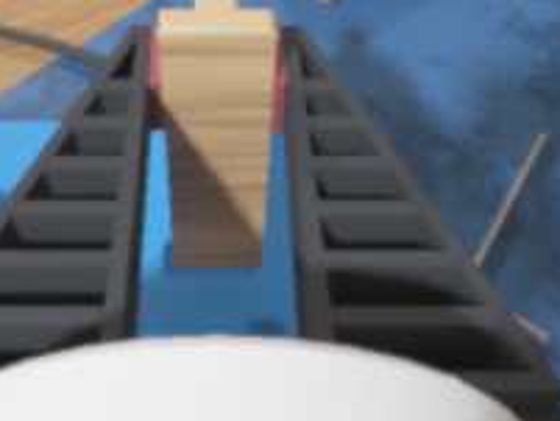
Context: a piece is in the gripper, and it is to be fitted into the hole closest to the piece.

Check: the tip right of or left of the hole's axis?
right

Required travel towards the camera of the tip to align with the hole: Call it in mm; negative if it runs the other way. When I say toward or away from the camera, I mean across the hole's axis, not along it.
-7.0

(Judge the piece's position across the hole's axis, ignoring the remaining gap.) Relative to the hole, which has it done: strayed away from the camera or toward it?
toward

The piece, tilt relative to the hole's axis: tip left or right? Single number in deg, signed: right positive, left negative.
0

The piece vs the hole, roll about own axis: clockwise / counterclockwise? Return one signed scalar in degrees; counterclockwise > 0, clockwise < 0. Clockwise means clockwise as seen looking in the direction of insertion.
0

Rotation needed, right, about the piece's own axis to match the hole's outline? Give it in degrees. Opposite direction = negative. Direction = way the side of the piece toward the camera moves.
0
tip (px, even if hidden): (217, 231)
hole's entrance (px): (209, 233)
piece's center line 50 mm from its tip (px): (217, 81)
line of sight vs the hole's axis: 33°
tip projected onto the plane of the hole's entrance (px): (217, 259)
